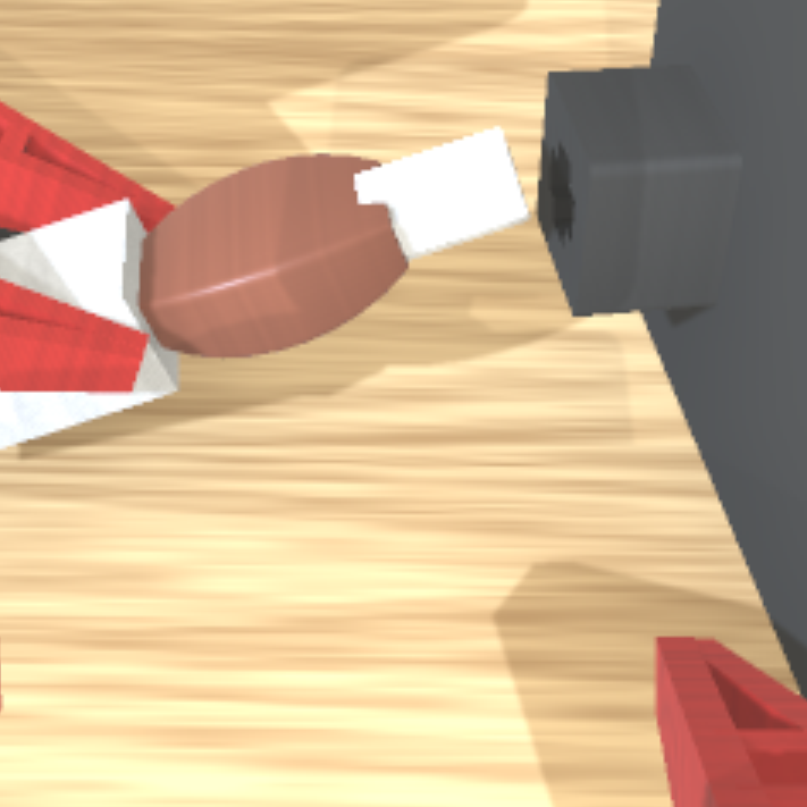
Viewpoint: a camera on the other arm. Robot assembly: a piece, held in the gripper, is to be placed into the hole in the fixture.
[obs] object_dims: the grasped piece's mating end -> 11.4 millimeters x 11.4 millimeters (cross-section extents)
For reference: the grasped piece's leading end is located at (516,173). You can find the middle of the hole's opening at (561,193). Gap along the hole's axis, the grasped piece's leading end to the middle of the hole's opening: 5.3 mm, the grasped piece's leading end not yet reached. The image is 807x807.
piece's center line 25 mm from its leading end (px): (327,235)
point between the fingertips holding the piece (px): (159,297)
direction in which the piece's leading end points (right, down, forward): [0.95, -0.31, -0.05]
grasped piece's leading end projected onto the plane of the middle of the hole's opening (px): (557,170)
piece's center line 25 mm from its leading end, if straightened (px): (315,187)
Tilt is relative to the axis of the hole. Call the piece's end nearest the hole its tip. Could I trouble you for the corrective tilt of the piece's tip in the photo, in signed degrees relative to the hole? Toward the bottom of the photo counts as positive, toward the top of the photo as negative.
+14°
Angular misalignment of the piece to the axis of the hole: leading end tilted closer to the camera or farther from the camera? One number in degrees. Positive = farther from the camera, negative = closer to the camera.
-13
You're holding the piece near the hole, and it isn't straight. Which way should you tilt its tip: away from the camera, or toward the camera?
away
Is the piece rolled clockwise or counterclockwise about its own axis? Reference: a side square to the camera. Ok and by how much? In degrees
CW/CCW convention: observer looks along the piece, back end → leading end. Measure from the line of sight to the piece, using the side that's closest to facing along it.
35° clockwise
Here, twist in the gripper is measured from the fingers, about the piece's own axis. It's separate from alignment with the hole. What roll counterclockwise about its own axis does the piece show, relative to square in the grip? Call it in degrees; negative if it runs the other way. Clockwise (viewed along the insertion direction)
-3
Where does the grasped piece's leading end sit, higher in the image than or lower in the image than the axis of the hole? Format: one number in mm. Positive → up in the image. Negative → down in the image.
2.9
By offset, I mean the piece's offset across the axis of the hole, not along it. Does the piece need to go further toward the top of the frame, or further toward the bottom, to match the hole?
Further toward the bottom
